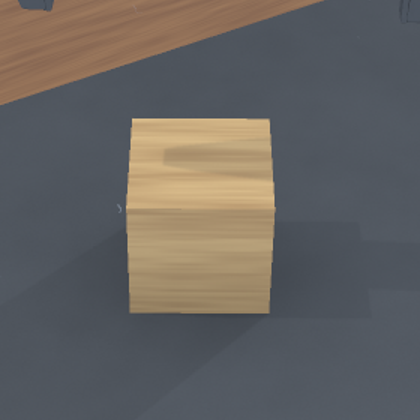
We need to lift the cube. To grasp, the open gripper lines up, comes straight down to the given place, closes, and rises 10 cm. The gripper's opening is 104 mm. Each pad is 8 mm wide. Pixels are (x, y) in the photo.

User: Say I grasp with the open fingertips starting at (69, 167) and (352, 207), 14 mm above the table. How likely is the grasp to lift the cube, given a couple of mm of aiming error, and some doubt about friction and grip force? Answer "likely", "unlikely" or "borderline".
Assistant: borderline
